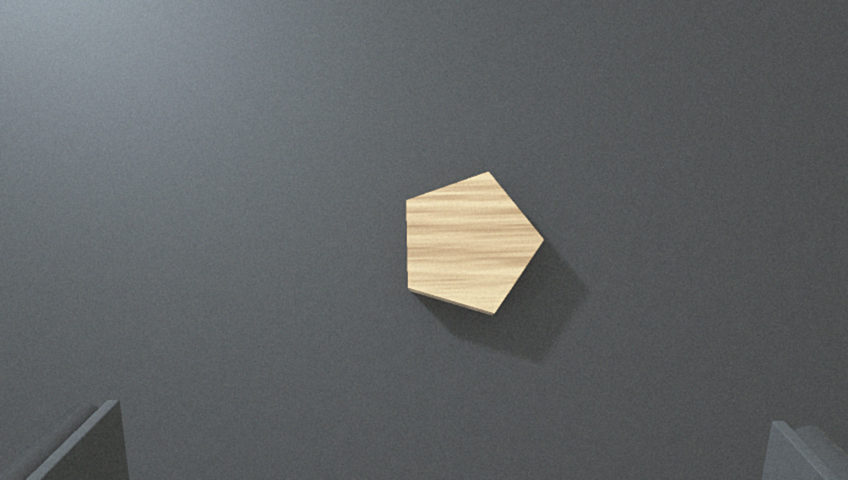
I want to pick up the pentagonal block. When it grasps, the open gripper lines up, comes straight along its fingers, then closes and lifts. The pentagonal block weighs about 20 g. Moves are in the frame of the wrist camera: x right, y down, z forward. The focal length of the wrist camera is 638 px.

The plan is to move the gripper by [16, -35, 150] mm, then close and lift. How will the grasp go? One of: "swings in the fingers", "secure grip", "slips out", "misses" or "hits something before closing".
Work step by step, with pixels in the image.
Open fingertips: [345, 238] and [596, 244]
Their height above the table: 24 mm
Way in: clear.
Between the pads: nothing. They close 5 mm short of it.
Answer: misses

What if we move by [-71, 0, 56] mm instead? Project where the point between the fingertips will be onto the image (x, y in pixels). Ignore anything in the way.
[142, 388]

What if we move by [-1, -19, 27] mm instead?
[429, 327]
